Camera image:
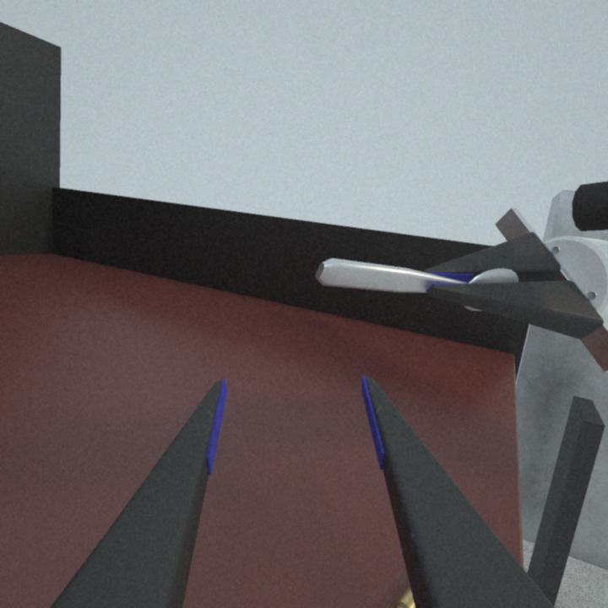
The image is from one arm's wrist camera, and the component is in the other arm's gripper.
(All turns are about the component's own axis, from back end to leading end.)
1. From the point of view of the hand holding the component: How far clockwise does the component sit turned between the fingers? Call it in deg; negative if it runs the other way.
+15
